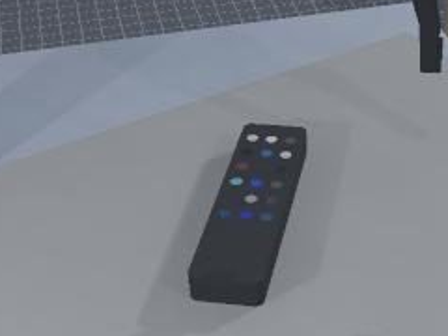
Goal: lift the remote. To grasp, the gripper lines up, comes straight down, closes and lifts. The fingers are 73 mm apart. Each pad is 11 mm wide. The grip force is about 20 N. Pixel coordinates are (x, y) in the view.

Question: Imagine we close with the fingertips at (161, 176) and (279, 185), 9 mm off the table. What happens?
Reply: A finger hits the remote on the way in.
